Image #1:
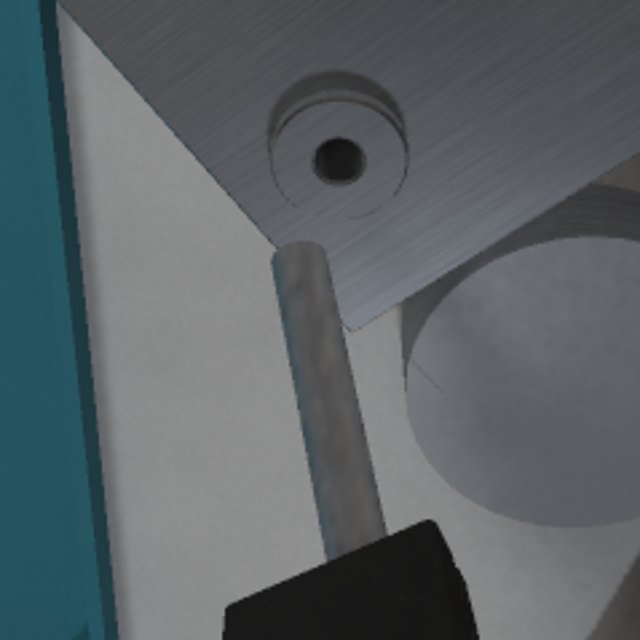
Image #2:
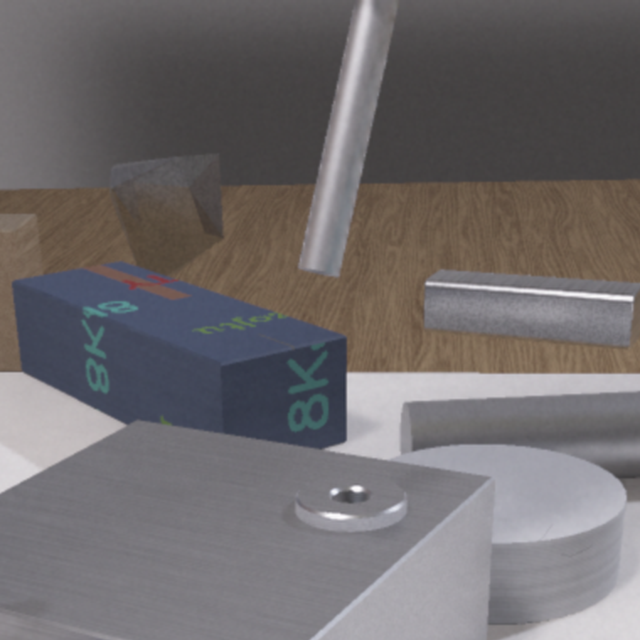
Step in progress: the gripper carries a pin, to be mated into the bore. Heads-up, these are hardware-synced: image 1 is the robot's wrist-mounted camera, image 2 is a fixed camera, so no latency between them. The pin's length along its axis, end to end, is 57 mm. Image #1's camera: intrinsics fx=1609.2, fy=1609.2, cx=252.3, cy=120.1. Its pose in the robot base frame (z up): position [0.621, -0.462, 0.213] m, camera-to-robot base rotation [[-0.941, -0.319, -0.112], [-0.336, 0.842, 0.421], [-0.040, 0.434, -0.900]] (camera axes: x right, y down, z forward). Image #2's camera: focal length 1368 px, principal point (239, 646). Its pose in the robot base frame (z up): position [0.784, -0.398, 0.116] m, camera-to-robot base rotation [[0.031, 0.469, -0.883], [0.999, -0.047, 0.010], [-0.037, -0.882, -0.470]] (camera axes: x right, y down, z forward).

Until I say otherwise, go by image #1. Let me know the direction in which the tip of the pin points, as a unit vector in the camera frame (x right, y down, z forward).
[-0.13, -0.70, 0.70]
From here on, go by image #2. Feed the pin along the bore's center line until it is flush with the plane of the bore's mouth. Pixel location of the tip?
(320, 512)
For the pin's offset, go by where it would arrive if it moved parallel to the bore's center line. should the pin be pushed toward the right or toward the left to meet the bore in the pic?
toward the right
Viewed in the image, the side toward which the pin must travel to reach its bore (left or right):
Right
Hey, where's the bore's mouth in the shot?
(351, 494)
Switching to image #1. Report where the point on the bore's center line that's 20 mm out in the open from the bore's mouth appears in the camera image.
(340, 243)
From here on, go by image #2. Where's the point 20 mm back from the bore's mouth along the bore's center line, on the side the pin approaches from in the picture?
(351, 367)
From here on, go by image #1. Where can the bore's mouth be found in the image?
(339, 161)
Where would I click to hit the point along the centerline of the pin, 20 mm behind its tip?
(331, 423)
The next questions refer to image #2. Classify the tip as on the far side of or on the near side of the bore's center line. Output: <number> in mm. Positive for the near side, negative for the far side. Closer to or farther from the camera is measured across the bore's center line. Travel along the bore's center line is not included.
7.1
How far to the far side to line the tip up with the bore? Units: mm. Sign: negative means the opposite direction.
7.1
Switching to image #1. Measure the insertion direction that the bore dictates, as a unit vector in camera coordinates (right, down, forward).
[0.04, -0.43, 0.90]
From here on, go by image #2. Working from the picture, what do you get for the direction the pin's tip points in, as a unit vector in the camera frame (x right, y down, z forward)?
[-0.21, 0.96, 0.19]
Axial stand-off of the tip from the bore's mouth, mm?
35.7 mm
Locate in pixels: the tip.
(318, 272)
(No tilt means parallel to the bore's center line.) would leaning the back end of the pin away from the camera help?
no
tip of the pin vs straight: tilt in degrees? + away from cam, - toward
-17.5°
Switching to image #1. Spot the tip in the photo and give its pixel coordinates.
(298, 258)
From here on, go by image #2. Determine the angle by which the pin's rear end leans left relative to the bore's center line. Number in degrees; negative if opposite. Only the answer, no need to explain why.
-13.0
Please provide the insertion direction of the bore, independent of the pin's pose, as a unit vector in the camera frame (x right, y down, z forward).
[0.04, 0.88, 0.47]
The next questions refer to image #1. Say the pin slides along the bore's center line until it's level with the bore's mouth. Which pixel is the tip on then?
(302, 108)
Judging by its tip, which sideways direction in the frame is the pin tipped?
Left
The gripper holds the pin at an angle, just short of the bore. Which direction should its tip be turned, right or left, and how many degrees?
Right, 9.6 degrees
